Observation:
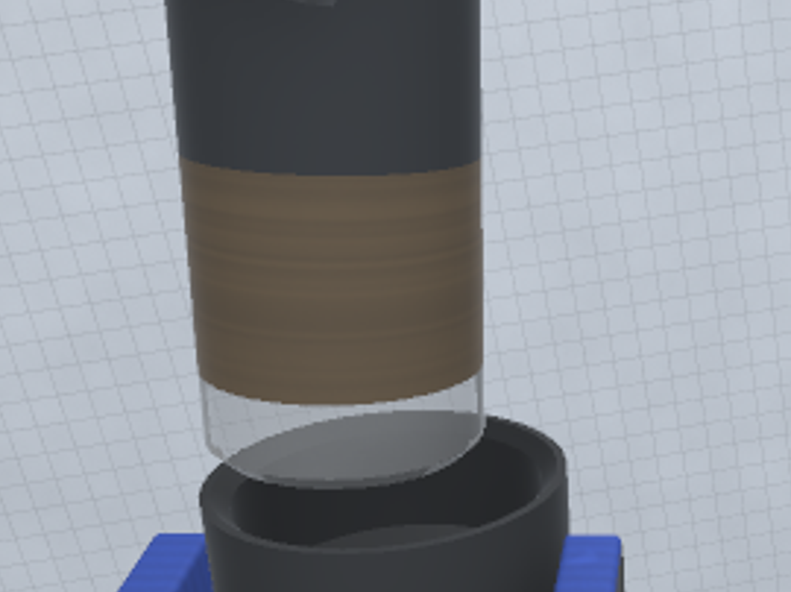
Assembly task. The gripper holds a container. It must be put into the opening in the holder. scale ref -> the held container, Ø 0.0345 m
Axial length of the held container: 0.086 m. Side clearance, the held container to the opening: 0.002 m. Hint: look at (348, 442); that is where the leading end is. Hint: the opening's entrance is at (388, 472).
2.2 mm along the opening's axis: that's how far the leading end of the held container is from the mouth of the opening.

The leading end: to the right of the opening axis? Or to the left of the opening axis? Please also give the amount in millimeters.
Left, 4.5 mm

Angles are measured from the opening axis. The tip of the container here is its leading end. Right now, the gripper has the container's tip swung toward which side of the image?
Left

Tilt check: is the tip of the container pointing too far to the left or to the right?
left

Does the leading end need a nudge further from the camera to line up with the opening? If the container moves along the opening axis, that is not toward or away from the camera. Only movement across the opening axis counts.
No

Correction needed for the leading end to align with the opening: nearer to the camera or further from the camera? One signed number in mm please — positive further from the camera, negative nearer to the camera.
-6.0
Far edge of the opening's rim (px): (381, 420)
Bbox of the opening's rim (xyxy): [227, 418, 541, 539]
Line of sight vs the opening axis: 67°
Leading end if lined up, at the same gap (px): (386, 456)
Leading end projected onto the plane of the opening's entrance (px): (350, 458)
